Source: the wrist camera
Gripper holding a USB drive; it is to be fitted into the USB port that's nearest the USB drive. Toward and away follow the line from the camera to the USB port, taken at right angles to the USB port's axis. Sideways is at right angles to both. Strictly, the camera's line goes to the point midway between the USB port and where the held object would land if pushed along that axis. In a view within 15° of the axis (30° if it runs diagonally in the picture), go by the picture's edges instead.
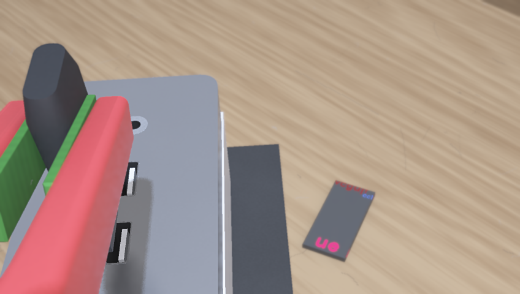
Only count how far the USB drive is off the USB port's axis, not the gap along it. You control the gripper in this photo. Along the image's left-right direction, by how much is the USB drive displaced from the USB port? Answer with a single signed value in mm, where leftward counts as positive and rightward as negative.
+2.0 mm
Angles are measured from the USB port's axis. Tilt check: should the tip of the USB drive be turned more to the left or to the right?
left
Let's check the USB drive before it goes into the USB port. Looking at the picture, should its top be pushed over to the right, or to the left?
Right
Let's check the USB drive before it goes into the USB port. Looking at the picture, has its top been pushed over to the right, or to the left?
Left
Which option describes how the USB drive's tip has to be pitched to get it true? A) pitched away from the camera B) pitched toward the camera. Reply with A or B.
B
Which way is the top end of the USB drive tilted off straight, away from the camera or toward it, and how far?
Toward the camera, 5 degrees
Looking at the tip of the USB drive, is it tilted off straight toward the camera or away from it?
Away
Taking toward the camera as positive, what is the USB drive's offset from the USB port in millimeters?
2.6 mm
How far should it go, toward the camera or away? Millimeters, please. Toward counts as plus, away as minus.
-2.6 mm
